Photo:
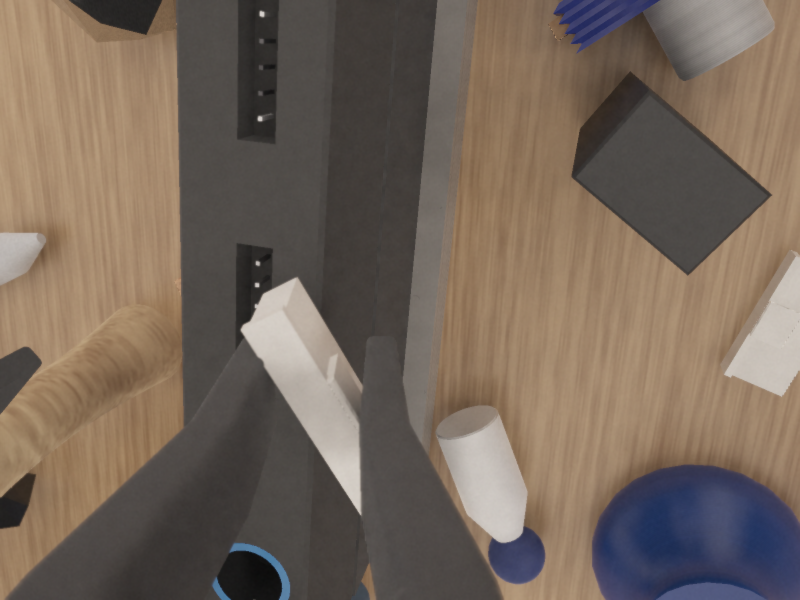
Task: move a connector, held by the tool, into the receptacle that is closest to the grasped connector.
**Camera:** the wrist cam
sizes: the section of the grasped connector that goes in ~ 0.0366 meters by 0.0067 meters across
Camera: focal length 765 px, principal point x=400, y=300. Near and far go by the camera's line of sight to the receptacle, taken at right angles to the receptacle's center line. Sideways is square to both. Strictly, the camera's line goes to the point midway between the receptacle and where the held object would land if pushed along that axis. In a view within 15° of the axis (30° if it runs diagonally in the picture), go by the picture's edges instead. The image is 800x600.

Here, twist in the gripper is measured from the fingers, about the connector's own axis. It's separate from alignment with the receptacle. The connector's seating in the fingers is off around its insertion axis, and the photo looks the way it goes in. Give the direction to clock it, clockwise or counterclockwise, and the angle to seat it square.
clockwise, 27°
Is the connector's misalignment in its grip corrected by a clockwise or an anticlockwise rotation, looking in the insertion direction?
Clockwise
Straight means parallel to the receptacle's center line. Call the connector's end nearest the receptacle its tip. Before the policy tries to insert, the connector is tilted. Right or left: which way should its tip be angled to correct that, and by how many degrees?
Right, 12 degrees
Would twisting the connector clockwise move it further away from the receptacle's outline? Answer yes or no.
No
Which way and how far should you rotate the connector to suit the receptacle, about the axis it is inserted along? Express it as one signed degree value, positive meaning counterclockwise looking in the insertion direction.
-32°
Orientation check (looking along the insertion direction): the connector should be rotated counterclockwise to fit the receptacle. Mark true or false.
False
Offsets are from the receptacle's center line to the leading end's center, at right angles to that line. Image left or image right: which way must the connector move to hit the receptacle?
Image left
